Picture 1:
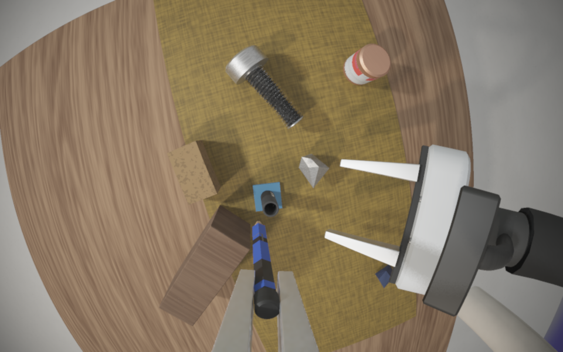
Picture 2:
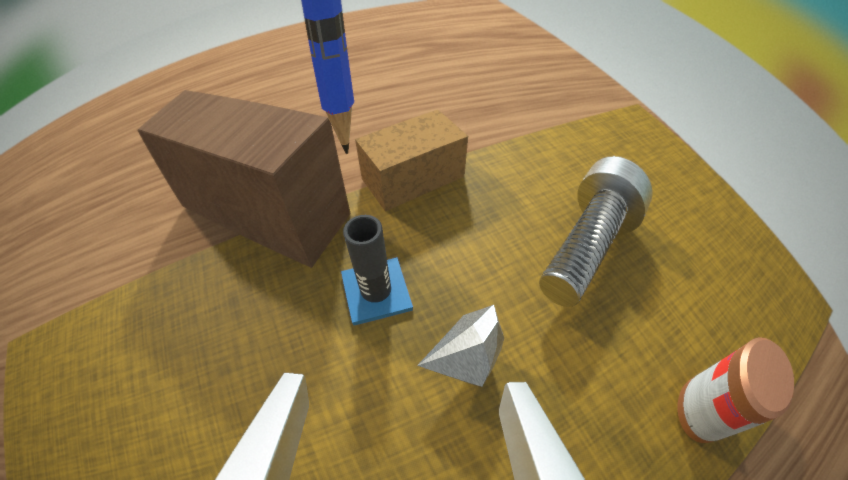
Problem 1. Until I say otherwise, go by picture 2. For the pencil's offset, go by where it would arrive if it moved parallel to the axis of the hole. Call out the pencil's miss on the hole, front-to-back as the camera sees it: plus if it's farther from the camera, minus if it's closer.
+11.4 mm
